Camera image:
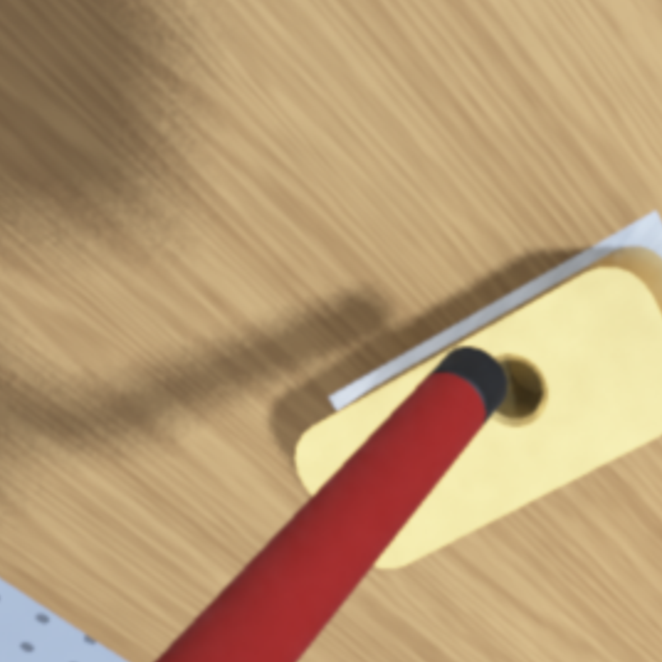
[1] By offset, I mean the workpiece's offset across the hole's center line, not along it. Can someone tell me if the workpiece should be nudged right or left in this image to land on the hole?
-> It should be nudged left.

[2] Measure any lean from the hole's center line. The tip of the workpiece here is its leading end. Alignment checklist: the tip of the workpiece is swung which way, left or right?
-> right

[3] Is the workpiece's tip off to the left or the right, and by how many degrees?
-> The right, 8°

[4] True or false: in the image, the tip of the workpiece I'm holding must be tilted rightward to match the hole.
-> False

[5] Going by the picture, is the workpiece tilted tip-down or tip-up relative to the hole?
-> tip-up

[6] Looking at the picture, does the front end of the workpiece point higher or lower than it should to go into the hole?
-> higher

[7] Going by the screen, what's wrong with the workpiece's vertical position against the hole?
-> It's high

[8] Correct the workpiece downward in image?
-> Yes
